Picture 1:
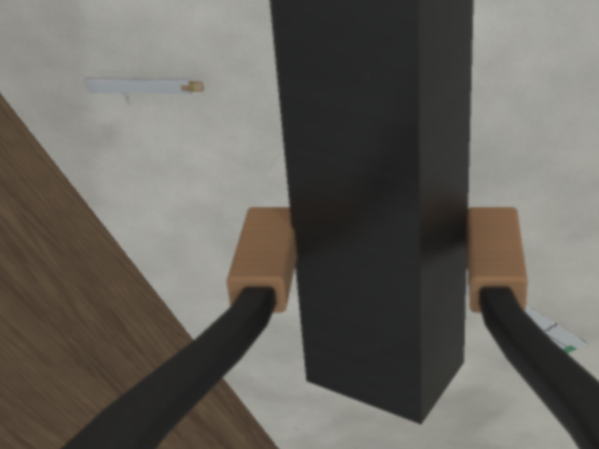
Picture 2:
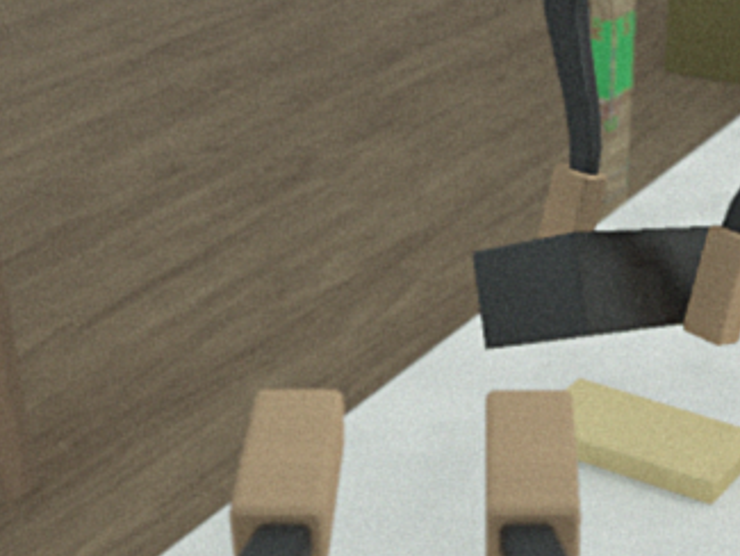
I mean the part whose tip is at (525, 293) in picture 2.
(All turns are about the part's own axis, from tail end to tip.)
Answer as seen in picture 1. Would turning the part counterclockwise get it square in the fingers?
Yes
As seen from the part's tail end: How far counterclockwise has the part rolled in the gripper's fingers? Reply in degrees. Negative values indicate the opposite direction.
-27
